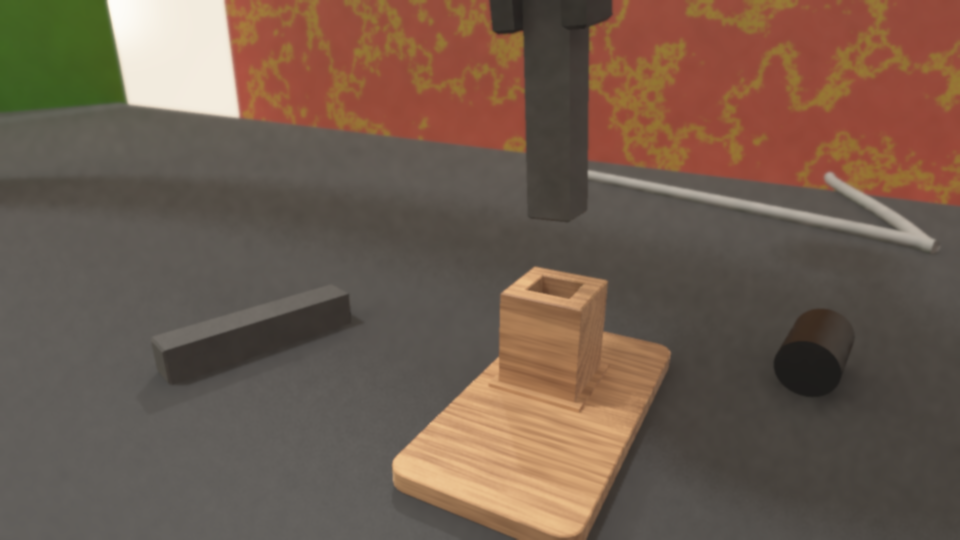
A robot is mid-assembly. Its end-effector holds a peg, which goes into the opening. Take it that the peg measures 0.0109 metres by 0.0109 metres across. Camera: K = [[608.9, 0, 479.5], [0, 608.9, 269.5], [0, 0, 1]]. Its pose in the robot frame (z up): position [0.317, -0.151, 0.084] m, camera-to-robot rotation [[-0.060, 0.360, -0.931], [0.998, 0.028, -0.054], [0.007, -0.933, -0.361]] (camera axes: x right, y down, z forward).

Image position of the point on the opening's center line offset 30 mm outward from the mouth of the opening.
(562, 169)

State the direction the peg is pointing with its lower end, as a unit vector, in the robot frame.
[0.02, 0.06, -1.00]

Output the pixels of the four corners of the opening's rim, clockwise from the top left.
(526, 289), (543, 275), (584, 282), (568, 298)

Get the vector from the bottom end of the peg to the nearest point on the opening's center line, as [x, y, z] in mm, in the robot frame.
[-1.1, 0.5, 0.0]

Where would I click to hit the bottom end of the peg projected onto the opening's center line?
(559, 214)

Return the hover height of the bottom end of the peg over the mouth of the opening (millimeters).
19.0

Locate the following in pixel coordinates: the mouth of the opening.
(555, 286)

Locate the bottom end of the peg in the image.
(557, 215)

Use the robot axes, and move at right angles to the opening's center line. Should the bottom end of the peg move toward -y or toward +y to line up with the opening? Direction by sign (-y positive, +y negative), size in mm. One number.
-0.5

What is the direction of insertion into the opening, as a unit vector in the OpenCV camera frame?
[-0.01, 0.93, 0.36]

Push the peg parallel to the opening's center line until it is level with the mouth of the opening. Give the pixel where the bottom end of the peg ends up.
(553, 287)

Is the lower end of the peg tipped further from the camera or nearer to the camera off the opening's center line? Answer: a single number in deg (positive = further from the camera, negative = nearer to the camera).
-1.1

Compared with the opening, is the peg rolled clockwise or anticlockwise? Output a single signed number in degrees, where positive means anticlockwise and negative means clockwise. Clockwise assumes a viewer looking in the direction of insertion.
-3.4

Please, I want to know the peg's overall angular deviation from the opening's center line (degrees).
3.6
